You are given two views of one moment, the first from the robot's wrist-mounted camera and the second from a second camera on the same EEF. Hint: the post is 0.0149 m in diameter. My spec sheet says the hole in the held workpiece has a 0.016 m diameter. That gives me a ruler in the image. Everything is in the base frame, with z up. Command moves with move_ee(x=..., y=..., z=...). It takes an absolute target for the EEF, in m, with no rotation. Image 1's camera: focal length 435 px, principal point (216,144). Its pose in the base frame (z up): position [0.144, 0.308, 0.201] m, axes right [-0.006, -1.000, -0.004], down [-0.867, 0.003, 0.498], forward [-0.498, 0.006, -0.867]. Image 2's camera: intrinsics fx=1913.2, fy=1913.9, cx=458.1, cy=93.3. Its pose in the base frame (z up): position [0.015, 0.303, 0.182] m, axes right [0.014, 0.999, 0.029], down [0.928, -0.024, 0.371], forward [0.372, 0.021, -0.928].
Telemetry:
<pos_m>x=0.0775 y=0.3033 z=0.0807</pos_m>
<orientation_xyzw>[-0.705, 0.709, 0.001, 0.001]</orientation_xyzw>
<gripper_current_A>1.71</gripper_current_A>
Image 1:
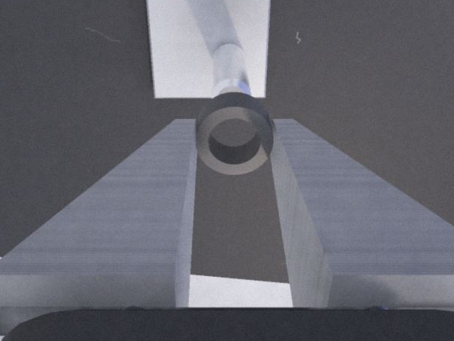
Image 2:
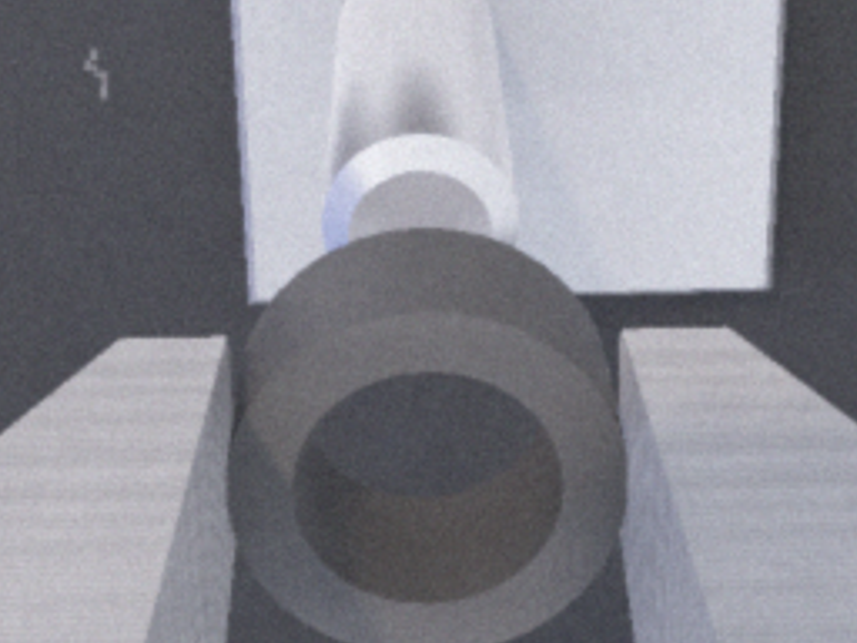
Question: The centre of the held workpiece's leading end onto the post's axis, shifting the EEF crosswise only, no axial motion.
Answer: move_ee(x=0.0770, y=0.3033, z=0.0807)
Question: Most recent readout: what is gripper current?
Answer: 1.71 A
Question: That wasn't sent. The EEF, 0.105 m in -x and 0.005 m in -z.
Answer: move_ee(x=-0.0275, y=0.3033, z=0.0757)
